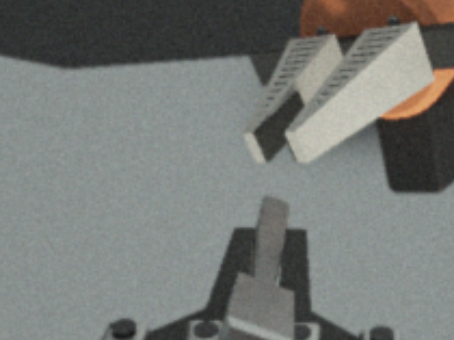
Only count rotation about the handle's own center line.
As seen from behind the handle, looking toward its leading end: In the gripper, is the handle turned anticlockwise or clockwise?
Clockwise
